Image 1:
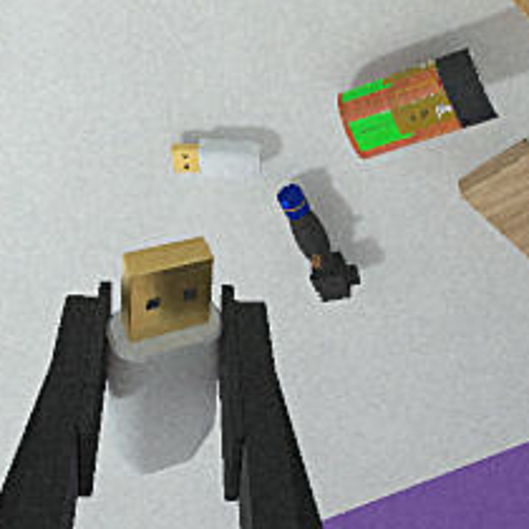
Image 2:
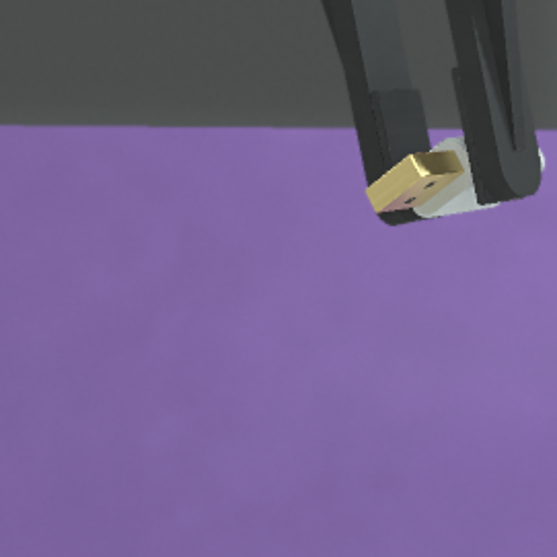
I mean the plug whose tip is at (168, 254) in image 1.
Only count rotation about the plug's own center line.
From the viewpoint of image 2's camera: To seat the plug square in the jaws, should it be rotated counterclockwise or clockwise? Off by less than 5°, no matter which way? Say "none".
clockwise

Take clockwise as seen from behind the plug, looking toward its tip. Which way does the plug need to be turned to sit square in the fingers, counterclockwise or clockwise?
counterclockwise

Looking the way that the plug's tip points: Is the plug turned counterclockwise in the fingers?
no
